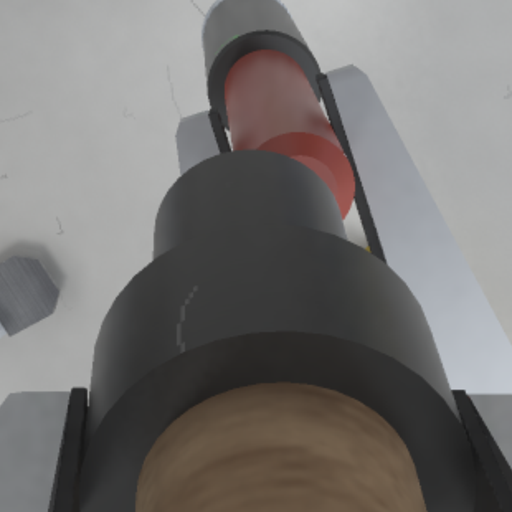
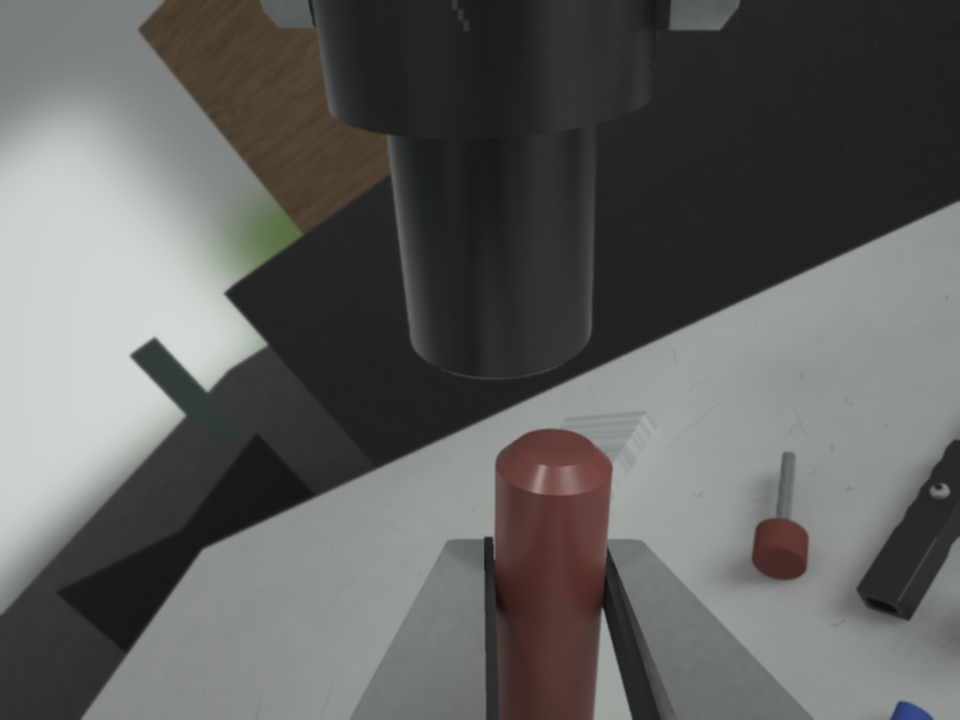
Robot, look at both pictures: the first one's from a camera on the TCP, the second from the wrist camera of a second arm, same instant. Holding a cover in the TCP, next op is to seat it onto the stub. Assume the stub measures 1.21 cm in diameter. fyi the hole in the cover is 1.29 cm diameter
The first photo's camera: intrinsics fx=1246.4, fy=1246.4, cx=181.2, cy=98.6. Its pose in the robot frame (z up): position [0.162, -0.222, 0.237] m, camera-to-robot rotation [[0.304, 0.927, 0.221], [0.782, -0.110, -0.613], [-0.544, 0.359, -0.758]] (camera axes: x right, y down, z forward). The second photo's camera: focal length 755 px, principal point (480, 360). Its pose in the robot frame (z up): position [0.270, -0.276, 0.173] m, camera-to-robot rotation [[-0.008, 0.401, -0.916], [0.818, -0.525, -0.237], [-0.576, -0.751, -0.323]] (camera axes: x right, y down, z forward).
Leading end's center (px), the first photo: (248, 233)
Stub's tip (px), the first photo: (298, 193)
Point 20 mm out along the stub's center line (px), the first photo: (319, 257)
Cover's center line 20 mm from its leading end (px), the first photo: (261, 356)
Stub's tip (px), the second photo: (554, 446)
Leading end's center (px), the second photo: (500, 330)
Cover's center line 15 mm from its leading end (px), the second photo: (494, 182)
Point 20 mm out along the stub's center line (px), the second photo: (562, 255)
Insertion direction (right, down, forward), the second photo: [0.00, 0.93, 0.38]
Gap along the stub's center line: 12 mm
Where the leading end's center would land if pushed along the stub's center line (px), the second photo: (499, 440)
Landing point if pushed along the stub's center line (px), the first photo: (242, 197)
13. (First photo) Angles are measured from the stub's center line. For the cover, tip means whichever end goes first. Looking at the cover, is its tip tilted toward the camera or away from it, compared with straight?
toward
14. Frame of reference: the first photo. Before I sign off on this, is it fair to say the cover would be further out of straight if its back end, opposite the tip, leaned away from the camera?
Yes
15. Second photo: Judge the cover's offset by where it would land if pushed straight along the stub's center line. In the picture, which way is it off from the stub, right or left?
left
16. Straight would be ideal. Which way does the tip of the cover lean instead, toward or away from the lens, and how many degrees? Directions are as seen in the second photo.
Away from the lens, 10.4°
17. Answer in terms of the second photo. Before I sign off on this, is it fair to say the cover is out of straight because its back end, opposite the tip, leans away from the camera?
No
